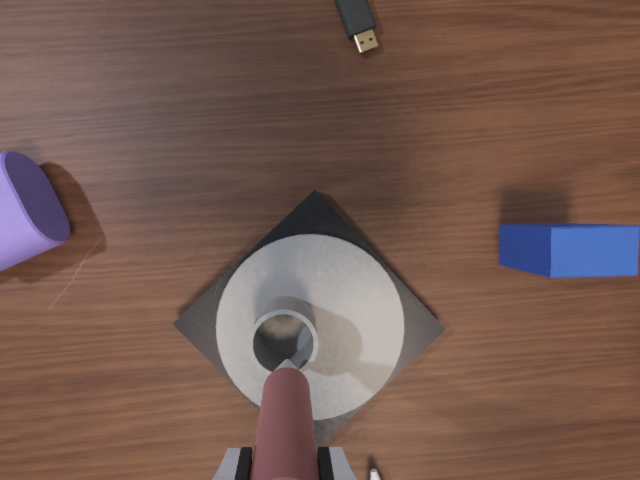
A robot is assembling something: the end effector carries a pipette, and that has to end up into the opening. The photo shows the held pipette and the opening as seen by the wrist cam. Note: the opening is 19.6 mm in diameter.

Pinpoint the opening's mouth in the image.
(283, 344)
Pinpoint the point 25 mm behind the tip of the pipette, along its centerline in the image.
(286, 398)
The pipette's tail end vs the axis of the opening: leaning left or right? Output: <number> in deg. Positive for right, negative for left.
1
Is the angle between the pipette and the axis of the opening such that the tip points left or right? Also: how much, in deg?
left, 1°
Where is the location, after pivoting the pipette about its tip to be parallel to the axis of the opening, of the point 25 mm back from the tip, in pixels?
(284, 397)
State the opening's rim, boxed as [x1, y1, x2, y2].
[252, 314, 313, 373]
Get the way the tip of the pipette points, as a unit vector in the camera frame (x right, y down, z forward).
[-0.06, -0.07, 1.00]
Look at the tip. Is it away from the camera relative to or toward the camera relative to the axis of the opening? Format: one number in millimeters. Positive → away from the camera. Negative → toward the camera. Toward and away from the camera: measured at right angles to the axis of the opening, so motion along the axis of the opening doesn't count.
4.8
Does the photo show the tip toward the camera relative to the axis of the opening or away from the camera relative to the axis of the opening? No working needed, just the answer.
away
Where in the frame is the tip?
(287, 362)
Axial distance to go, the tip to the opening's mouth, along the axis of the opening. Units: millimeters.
2.9 mm
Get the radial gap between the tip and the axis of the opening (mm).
5.1 mm
